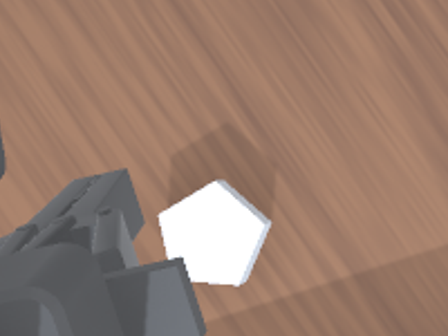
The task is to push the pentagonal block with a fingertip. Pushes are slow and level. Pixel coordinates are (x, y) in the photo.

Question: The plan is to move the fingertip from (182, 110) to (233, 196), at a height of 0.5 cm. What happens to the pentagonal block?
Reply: It slides, and turns clockwise by about 30° (seen from above).
